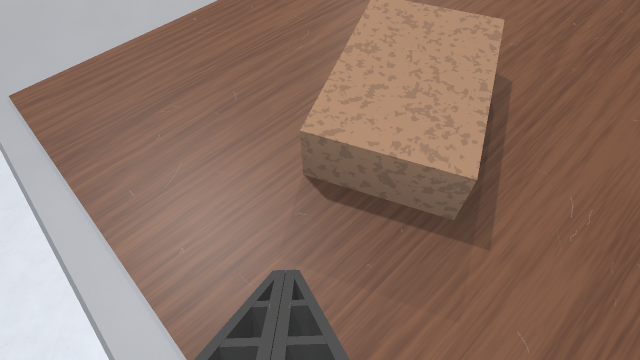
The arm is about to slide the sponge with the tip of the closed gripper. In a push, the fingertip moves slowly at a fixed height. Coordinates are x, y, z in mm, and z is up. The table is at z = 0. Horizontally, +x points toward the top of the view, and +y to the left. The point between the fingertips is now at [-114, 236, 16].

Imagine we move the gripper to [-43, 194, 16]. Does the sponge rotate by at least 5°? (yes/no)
no

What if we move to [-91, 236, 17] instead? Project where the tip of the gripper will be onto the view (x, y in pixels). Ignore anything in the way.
[289, 216]

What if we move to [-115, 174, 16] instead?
[485, 284]

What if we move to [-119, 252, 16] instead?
[232, 299]

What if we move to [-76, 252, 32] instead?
[240, 156]

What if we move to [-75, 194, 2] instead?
[397, 198]

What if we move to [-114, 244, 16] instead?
[260, 282]
